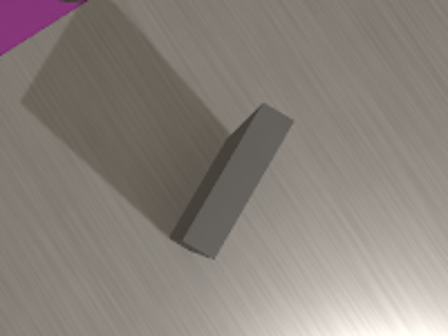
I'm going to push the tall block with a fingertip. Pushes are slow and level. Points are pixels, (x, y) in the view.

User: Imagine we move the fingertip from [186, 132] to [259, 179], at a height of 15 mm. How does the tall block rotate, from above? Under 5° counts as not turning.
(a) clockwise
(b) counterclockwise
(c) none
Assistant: a
